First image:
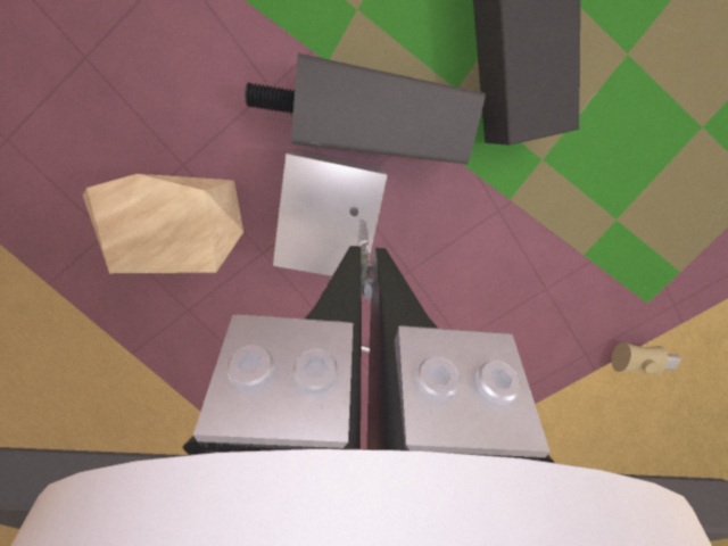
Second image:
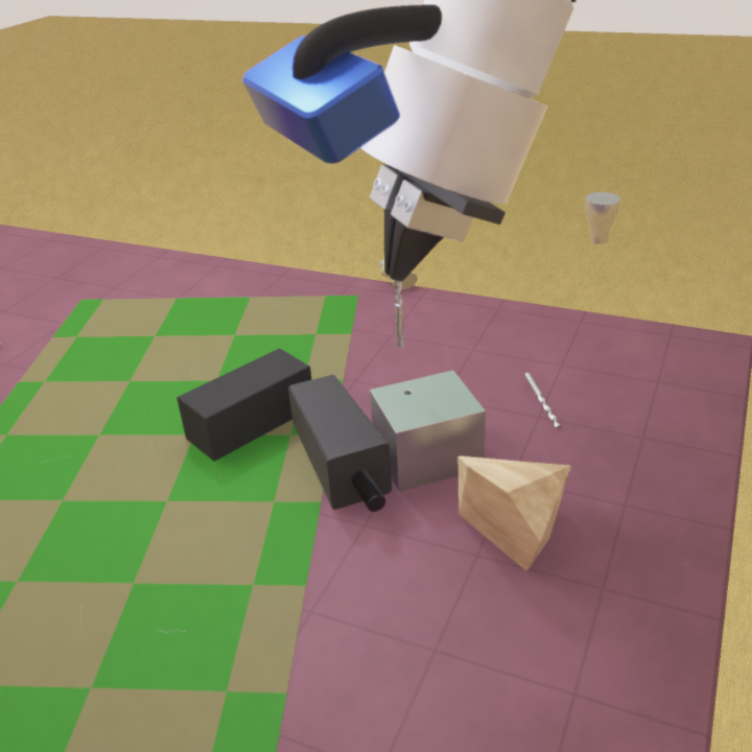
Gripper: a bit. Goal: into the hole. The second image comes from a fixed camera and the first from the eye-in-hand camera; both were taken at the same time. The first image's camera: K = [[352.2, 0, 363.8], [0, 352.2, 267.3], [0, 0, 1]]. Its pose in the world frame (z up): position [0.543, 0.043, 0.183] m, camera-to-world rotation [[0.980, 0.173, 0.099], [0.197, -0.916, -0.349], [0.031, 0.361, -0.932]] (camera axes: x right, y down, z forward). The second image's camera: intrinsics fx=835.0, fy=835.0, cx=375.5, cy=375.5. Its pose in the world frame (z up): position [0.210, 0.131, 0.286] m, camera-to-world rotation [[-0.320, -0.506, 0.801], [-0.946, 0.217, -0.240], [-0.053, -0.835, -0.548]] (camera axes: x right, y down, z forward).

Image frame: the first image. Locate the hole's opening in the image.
(354, 212)
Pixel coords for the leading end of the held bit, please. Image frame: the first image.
(361, 224)
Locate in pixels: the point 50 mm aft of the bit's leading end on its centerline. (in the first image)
(367, 283)
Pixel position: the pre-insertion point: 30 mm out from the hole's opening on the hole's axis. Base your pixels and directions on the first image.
(354, 231)
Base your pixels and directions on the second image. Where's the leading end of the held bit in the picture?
(400, 346)
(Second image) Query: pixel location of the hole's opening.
(407, 392)
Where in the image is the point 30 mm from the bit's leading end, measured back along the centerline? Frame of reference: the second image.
(398, 293)
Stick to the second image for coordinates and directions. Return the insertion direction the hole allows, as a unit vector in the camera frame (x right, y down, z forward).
[0.05, 0.83, 0.55]
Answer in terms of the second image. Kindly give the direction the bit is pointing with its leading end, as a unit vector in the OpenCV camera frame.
[0.05, 0.83, 0.55]
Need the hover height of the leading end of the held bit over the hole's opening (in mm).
27.6 mm
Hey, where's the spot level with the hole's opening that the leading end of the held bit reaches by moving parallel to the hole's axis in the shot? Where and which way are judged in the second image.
(402, 391)
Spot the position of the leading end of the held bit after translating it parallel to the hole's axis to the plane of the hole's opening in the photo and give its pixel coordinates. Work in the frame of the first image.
(360, 208)
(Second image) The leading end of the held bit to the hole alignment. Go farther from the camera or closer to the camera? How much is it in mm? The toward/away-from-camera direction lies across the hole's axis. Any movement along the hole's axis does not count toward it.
Closer, 1.3 mm
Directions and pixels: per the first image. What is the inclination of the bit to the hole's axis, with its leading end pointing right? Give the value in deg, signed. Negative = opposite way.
0
